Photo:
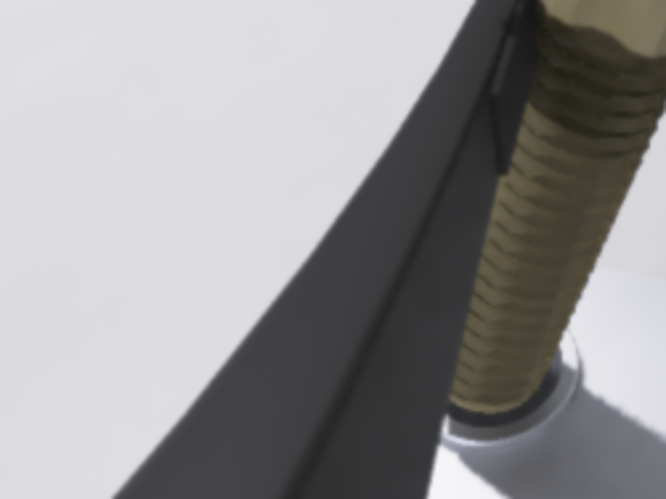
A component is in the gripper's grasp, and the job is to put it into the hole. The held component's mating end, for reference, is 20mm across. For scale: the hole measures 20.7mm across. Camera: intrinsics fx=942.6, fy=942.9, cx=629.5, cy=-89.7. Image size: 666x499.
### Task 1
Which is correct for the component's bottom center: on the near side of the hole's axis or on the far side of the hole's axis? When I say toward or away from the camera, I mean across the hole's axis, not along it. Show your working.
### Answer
Bottom at [483, 353], hole at [496, 367]
Gap along the axis ≈ 5.3 mm
Pushed straight in, it lands at [487, 378]
Its miss has a component of 9.3 px to the near side
Scale that way ≈ 5.4 px/mm
Offset = 9.3 / 5.4 = 1.7 mm
Answer: near side

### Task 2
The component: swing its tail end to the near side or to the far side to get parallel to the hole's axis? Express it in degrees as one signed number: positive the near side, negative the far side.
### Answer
-8

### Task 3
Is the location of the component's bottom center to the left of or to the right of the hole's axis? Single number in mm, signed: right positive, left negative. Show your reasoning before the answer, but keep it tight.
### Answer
Bottom at [483, 353], hole at [496, 367]
Gap along the axis ≈ 5.3 mm
Pushed straight in, it lands at [487, 378]
Its miss has a component of 10.6 px left
Scale that way ≈ 6.66 px/mm
Offset = 10.6 / 6.66 = 1.6 mm
Answer: -1.6

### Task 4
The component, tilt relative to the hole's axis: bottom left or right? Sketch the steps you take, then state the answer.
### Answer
Bottom at [483, 353]
50 mm back along its center line: [583, 104]
If it were straight, that would be at [442, 76]
The difference has a component of 133.3 px right
At about 7.86 px/mm, that's 133.3 / 7.86 = 17.0 mm
Its tail end leans asin(17.0 / 50) = 20° that way, so its bottom points left
Answer: left

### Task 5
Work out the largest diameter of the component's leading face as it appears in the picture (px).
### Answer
120 px

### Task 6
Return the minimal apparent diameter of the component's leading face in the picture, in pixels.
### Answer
105 px

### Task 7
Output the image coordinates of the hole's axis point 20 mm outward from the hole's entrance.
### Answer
[482, 269]

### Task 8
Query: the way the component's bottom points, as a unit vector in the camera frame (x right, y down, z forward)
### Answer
[-0.32, 0.84, 0.43]

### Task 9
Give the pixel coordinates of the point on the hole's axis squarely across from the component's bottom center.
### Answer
[493, 342]
